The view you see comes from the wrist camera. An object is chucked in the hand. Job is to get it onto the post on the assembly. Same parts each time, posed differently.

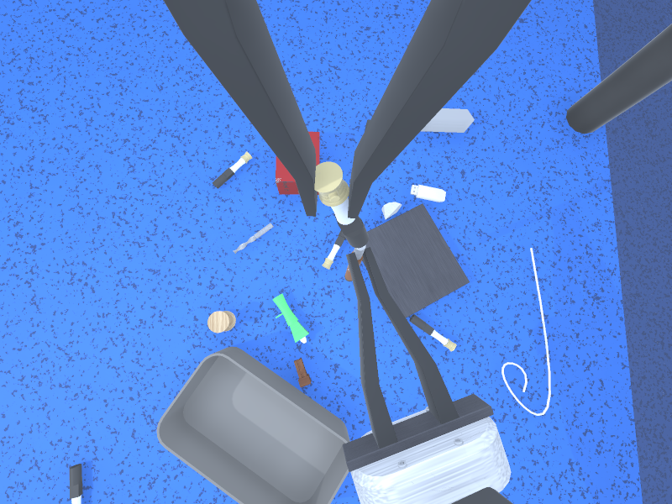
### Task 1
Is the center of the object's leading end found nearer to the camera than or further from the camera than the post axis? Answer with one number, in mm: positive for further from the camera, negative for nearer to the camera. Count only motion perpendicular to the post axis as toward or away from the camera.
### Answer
-0.9
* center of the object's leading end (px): (358, 238)

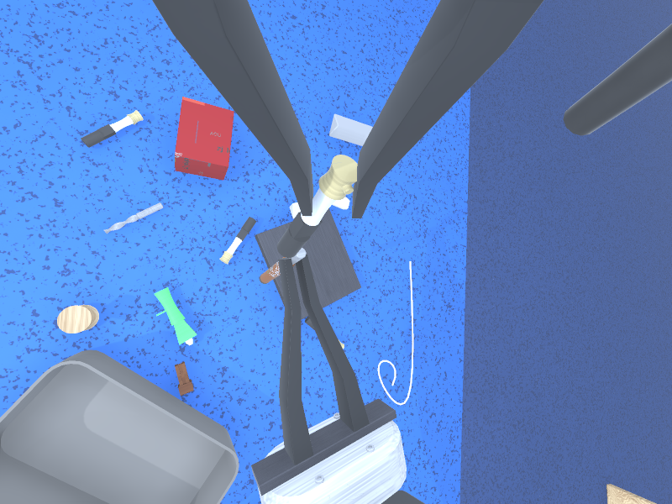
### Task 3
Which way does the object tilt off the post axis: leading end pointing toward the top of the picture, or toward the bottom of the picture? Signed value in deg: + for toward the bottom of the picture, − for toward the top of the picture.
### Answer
12
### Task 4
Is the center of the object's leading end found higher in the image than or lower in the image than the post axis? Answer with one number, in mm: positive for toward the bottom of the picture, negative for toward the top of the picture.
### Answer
-0.6
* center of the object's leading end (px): (287, 248)

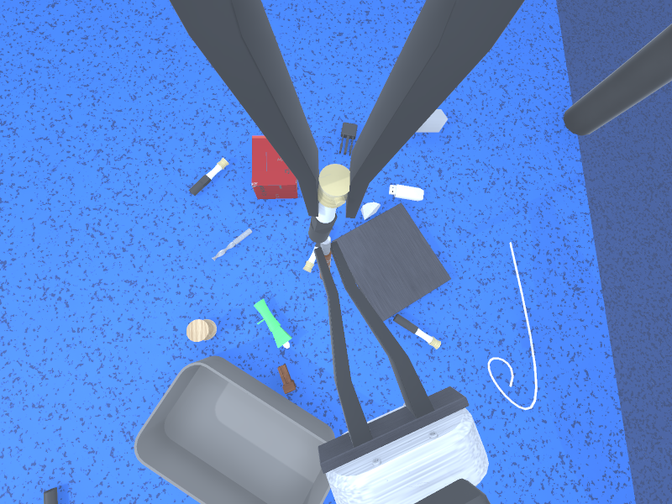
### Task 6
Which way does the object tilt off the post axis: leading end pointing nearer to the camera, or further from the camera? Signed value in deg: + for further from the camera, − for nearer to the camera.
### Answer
5
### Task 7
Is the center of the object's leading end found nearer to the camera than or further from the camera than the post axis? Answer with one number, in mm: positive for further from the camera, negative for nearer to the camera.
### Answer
0.3
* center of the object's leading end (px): (318, 233)

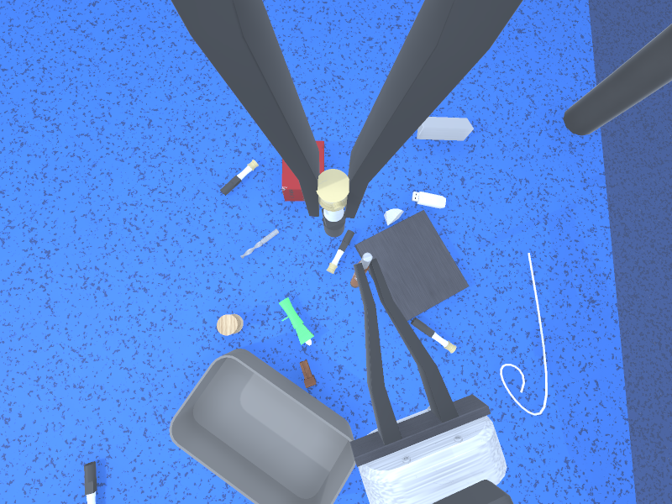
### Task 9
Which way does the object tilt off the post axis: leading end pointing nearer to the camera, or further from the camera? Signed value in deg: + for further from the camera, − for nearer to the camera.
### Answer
8
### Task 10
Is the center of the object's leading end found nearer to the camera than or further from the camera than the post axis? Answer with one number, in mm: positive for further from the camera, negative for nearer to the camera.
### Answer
3.4
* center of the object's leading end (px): (334, 227)

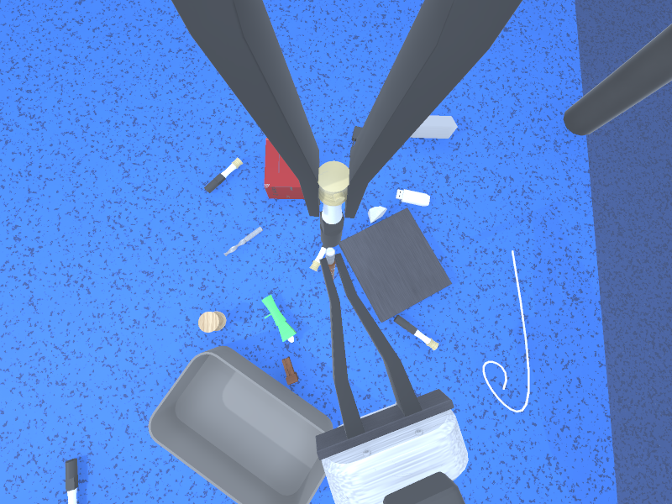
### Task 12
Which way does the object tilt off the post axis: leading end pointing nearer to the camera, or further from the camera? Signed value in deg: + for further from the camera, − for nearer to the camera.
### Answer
0
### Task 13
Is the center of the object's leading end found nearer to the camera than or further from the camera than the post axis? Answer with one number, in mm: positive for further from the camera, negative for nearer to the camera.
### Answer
0.0
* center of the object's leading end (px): (330, 237)

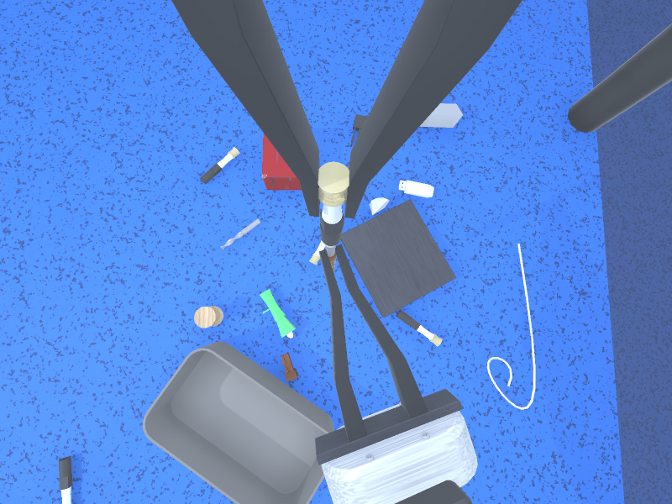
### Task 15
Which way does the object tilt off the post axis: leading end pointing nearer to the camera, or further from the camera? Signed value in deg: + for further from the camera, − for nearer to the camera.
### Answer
0
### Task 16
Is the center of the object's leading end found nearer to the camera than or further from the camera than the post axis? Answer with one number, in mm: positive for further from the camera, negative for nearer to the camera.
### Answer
-0.2
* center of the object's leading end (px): (331, 236)

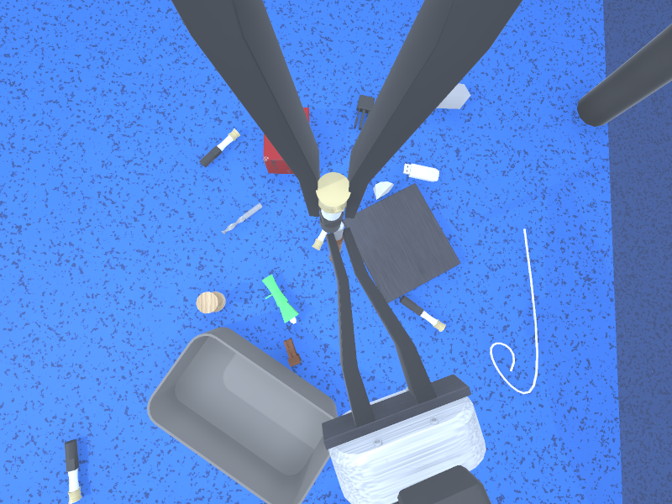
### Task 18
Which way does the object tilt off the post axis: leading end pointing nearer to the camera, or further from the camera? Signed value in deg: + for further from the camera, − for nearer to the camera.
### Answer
8
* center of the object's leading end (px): (330, 223)

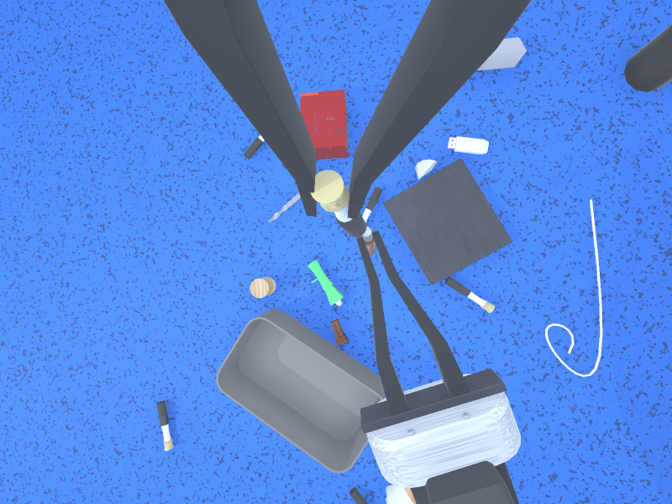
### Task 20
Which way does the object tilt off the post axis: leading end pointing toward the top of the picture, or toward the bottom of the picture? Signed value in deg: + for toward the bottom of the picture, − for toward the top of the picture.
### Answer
1
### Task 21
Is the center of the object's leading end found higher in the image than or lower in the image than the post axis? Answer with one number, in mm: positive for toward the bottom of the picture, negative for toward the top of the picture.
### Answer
-0.4
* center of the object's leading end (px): (356, 227)
